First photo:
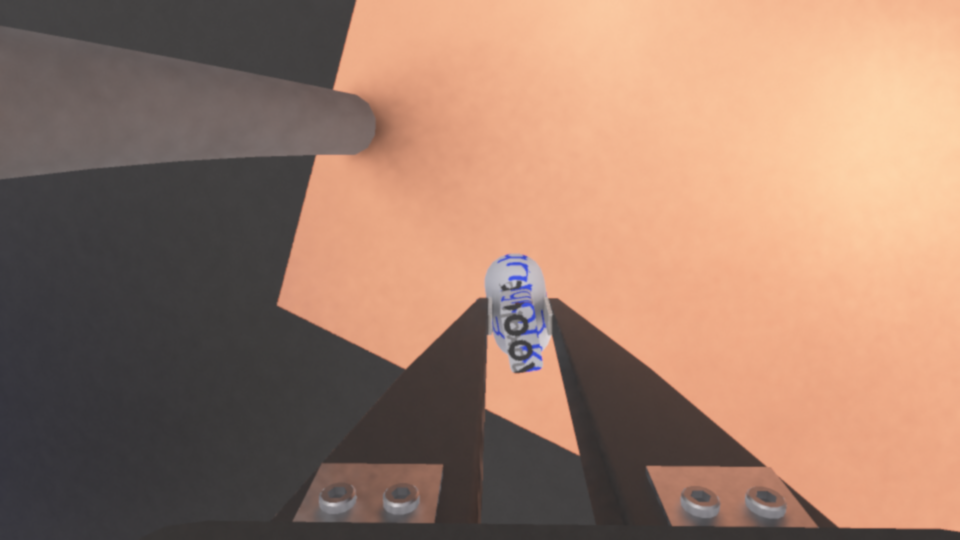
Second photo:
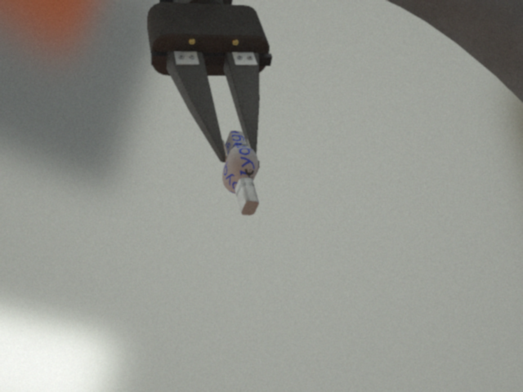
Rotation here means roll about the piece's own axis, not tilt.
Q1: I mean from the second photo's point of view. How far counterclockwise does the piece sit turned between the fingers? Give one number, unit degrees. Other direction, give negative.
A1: -10

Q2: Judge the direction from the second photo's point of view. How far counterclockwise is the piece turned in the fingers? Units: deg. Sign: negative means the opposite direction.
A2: -10

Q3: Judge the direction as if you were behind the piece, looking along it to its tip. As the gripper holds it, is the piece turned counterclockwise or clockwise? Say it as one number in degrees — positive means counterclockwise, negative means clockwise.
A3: 10
